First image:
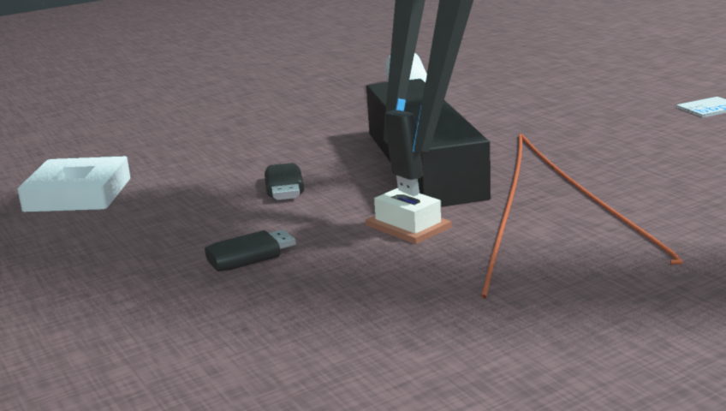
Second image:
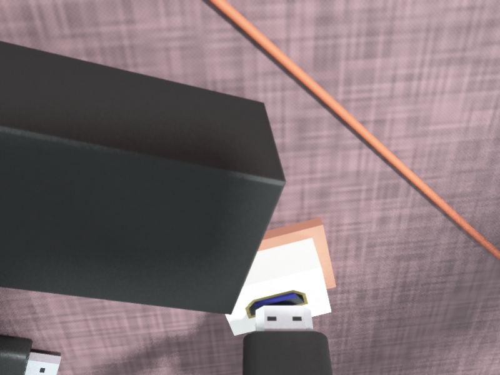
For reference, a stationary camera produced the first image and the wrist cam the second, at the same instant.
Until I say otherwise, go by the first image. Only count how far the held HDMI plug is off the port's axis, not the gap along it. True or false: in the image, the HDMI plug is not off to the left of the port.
True
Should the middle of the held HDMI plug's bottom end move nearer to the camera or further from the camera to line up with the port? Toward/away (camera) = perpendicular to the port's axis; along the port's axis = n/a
Further
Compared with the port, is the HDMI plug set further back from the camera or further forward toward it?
Further forward
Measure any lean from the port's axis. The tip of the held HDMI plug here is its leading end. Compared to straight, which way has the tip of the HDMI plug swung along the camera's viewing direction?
Toward the camera
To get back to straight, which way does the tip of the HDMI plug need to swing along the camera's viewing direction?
Away from the camera
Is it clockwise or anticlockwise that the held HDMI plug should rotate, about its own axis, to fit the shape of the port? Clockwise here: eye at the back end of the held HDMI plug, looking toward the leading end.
Anticlockwise
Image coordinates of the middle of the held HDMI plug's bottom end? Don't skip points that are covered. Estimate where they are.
(409, 192)
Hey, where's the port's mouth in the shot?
(407, 199)
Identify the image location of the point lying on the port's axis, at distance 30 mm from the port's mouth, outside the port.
(404, 139)
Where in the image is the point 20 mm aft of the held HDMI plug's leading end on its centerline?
(404, 152)
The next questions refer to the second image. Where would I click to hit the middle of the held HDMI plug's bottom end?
(283, 310)
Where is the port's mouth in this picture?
(275, 303)
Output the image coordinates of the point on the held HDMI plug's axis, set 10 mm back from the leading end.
(285, 344)
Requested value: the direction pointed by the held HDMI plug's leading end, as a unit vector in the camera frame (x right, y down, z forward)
[0.00, -0.61, 0.79]
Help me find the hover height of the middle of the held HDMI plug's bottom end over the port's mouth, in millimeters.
3.6
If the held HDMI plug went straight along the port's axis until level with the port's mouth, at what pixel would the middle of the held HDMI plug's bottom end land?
(281, 299)
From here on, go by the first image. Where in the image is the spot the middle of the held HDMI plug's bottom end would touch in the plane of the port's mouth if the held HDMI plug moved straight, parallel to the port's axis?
(410, 199)
